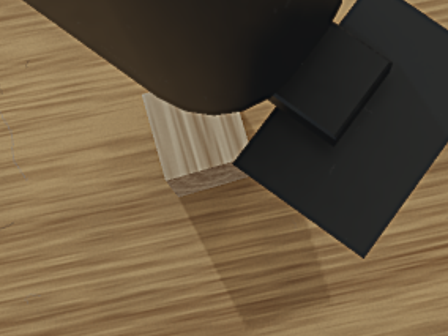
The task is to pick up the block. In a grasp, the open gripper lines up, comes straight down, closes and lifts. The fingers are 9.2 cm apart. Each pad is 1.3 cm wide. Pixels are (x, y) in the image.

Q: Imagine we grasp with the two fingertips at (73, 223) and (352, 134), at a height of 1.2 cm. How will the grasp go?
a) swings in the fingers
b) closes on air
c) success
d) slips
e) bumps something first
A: c
